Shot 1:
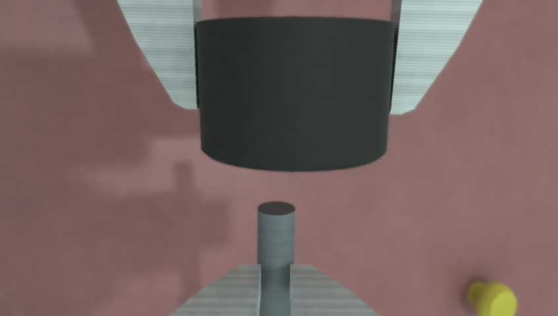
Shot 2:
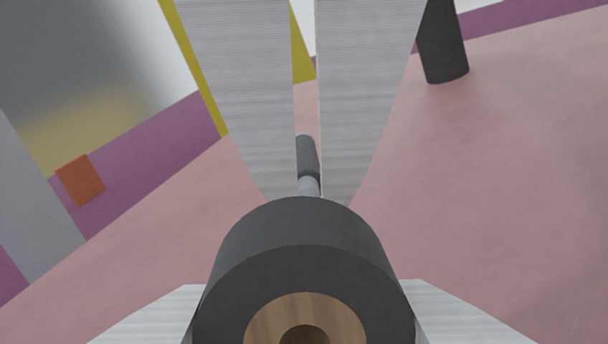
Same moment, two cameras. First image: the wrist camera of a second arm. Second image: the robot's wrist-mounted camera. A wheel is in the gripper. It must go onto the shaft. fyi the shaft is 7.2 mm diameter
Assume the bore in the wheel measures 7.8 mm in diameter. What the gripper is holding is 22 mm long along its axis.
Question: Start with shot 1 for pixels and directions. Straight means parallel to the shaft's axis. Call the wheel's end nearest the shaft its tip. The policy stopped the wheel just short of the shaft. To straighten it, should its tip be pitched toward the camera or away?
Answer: Its tip should be pitched away from the camera.
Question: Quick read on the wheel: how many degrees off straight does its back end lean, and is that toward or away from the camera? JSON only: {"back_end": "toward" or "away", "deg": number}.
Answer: {"back_end": "away", "deg": 2}
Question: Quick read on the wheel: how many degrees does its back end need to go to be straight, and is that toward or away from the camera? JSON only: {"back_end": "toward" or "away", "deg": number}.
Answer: {"back_end": "toward", "deg": 2}
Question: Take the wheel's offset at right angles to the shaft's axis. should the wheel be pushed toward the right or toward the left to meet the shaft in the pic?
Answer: toward the left
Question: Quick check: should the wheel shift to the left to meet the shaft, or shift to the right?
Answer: It should shift to the left.
